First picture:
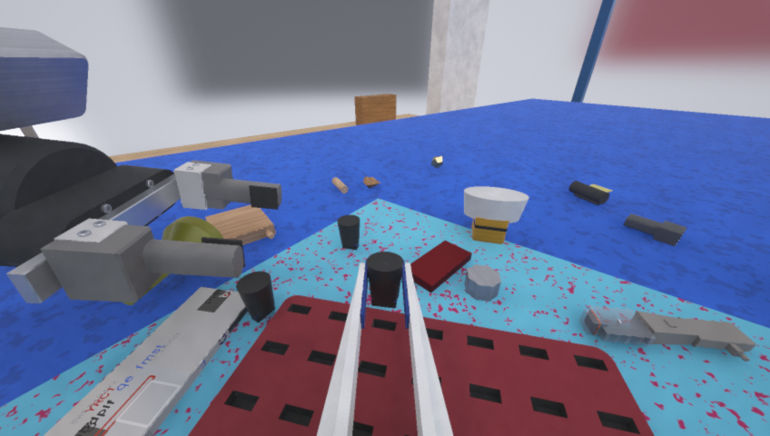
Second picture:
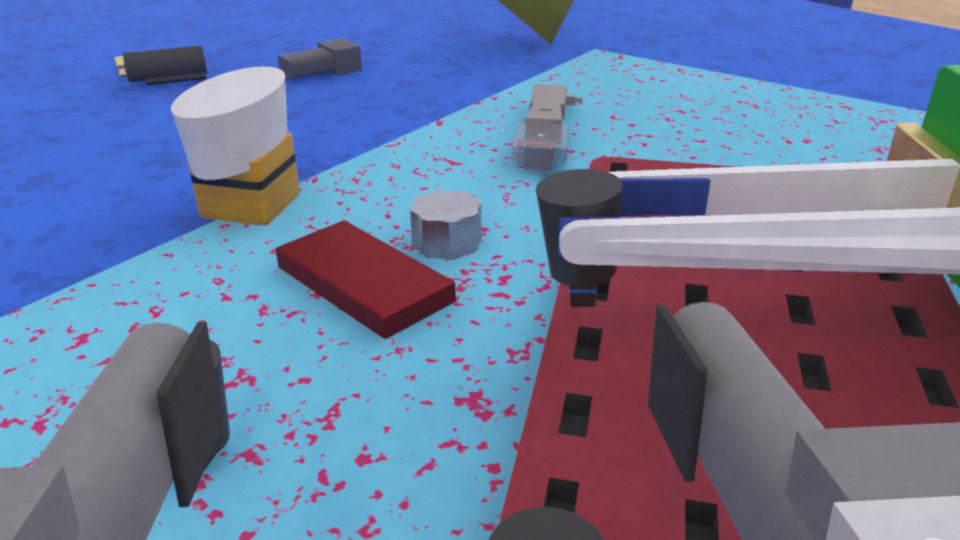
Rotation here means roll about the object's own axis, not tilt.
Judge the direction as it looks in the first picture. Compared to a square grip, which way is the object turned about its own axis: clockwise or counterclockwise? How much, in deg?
9° clockwise
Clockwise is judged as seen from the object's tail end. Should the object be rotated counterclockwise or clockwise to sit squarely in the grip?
Counterclockwise
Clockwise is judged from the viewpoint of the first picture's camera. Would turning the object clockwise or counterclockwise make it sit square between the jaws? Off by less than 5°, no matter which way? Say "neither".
Counterclockwise
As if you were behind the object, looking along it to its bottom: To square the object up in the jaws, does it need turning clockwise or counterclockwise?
Counterclockwise
